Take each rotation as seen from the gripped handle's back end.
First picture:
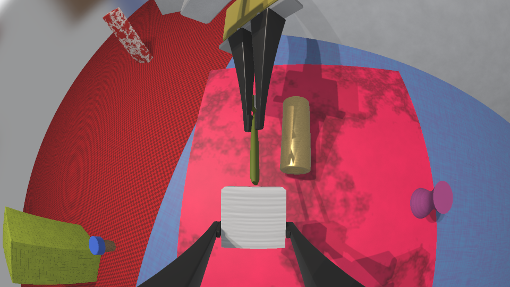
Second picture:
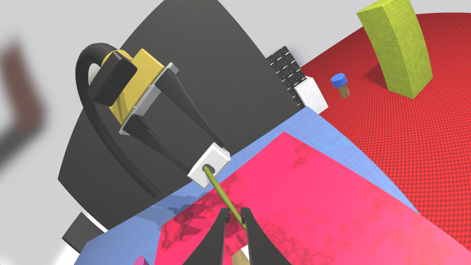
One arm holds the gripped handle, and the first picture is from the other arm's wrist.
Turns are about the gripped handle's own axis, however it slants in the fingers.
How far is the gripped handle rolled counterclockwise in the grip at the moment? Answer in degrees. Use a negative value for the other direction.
9
